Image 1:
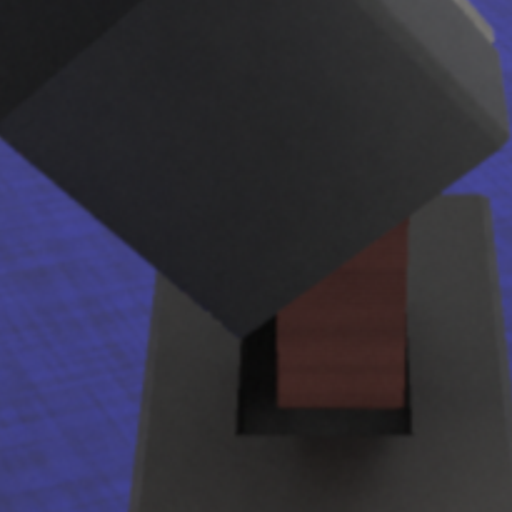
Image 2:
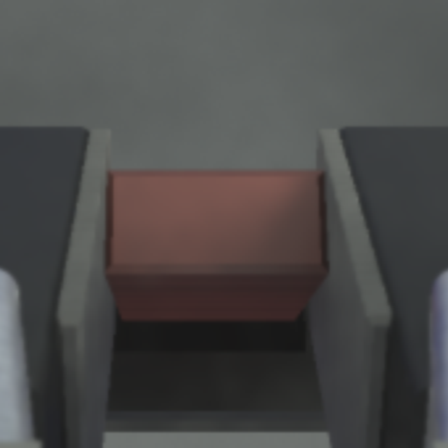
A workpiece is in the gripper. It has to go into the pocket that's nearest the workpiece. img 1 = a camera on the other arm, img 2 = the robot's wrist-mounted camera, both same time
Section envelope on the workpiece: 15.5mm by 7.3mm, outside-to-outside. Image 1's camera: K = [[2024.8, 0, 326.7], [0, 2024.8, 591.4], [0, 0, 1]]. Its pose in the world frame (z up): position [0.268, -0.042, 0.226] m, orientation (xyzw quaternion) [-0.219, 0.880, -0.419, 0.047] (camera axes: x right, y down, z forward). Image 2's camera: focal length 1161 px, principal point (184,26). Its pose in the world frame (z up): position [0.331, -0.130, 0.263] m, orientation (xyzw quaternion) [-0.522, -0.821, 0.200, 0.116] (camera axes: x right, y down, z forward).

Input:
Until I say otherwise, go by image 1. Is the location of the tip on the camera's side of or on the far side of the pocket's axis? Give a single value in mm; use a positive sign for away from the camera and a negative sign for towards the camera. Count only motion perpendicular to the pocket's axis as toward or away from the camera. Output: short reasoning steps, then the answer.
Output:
Tip at (340,339), pocket at (324,345)
Gap along the axis ≈ 0.7 mm
Pushed straight in, it lands at (340,349)
Its miss has a component of 4.2 px towards the camera
Scale that way ≈ 9.2 px/mm
Offset = 4.2 / 9.2 = 0.5 mm
Answer: -0.5
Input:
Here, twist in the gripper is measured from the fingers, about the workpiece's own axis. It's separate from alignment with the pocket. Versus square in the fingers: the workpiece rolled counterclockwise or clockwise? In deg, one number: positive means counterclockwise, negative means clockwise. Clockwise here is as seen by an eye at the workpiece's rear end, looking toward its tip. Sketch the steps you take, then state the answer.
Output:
Across its tip, its midline runs from (290,339) to (390,339)
Square in the fingers, that would run from (290,339) to (390,339)
So it's rolled about 0°
Answer: 0
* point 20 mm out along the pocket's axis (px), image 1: (323,46)
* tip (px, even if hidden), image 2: (208,280)
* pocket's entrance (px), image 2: (203,292)
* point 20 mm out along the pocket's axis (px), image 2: (207,255)
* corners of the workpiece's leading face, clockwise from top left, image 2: (130,247), (285,247), (287,314), (129,314)
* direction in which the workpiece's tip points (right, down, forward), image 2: [0.00, 0.36, 0.93]
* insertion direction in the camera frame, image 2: [0.00, 0.36, 0.93]
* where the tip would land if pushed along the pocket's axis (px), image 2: (207,281)
